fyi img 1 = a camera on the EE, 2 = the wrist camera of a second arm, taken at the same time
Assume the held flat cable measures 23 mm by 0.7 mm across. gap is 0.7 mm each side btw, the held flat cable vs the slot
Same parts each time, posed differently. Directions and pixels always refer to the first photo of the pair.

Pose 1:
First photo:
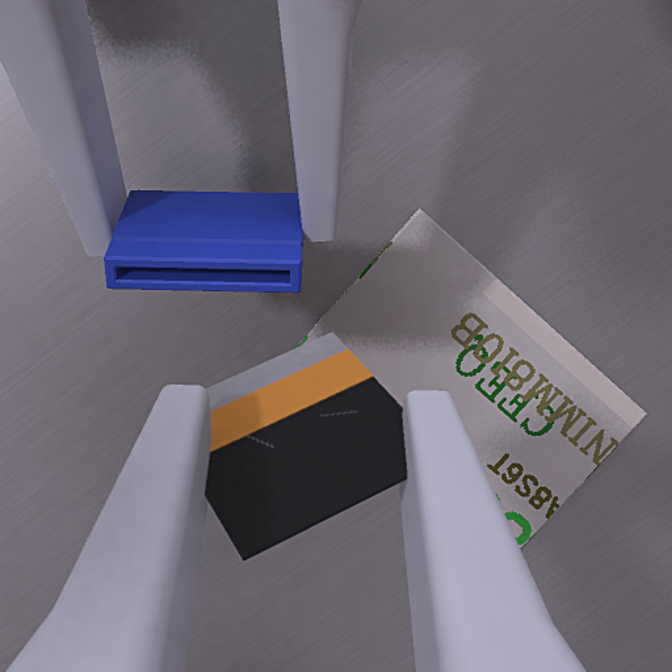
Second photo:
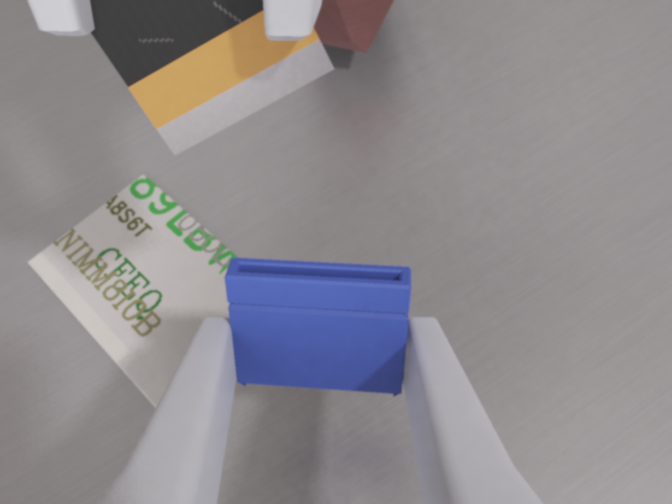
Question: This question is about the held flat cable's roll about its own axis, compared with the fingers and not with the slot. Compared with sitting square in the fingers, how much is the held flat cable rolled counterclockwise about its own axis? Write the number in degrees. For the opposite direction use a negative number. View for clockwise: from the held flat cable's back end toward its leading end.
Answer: 12
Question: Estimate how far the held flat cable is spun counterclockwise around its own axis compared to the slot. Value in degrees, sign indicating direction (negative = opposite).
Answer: 12
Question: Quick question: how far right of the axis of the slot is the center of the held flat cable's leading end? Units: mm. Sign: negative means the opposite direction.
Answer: 7.5

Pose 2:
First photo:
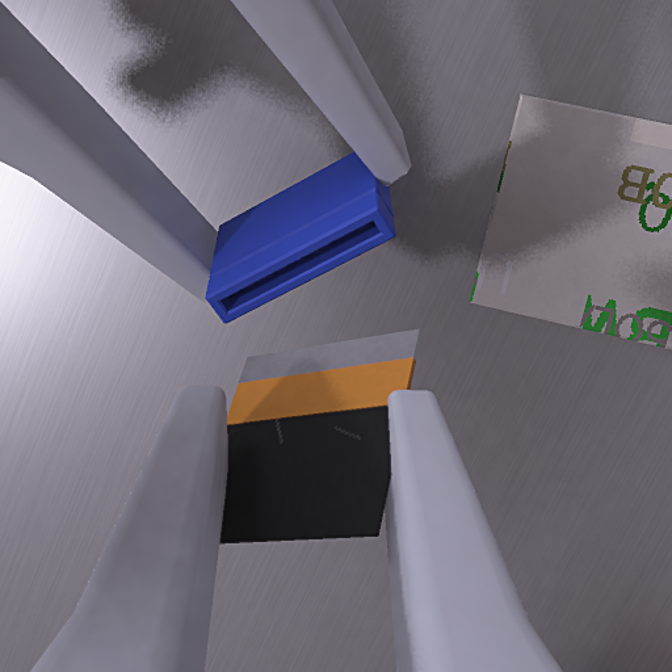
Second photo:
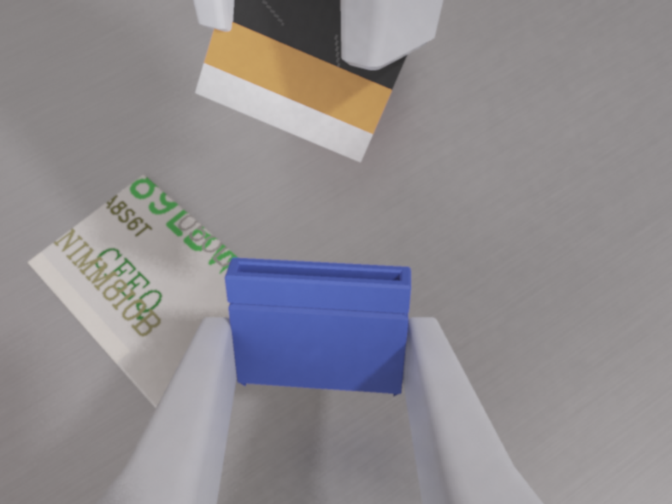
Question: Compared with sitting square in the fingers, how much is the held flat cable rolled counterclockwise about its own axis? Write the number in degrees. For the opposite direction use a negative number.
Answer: 30
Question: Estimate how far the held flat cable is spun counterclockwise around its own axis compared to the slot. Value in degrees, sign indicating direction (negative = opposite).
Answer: -4
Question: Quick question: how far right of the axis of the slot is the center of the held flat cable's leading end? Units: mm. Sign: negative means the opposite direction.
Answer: 4.1
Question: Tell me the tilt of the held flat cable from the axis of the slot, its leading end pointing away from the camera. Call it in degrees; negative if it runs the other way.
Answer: -20
